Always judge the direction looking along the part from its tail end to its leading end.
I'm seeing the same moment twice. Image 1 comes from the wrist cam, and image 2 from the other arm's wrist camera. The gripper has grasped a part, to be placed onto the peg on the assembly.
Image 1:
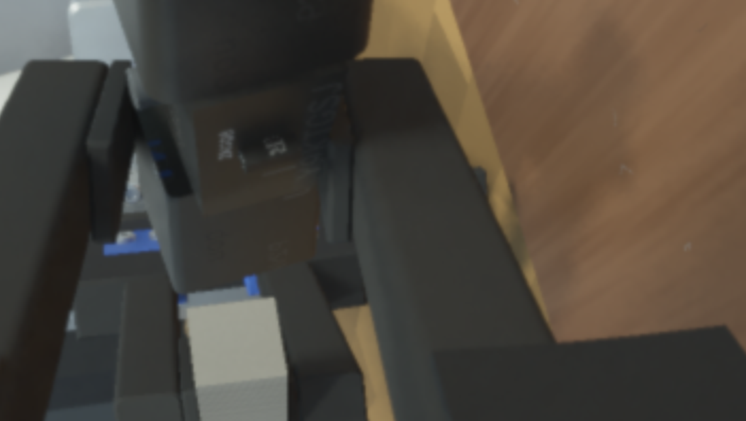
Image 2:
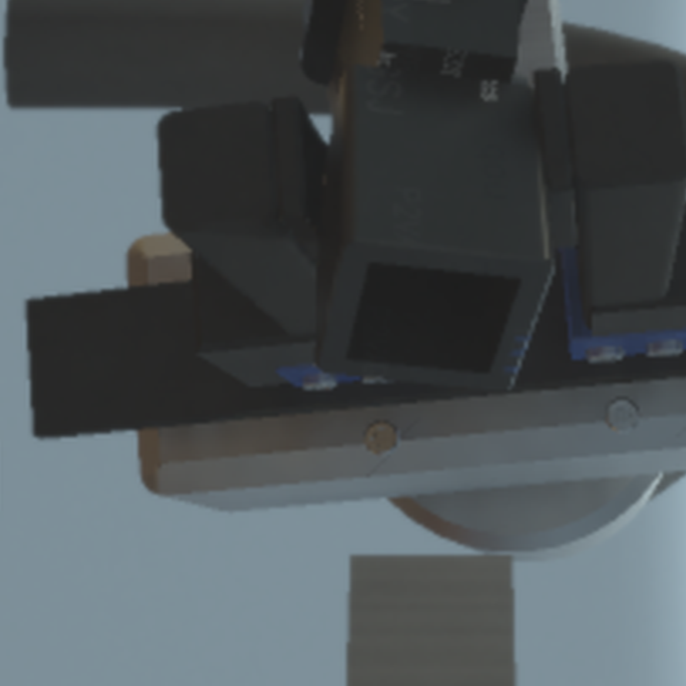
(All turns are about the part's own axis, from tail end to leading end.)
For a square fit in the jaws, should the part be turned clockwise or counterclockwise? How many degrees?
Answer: 18° clockwise
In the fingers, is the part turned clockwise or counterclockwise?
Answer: Counterclockwise
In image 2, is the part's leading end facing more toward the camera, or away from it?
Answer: Toward
